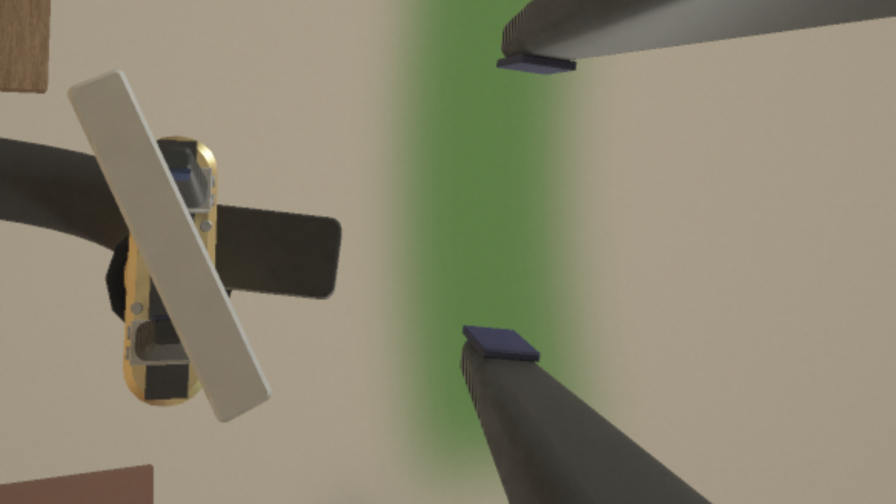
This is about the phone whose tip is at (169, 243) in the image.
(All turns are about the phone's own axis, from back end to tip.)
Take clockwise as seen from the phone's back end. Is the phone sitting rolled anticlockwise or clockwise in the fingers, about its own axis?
clockwise

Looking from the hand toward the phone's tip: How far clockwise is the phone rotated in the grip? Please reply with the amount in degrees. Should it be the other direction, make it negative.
26
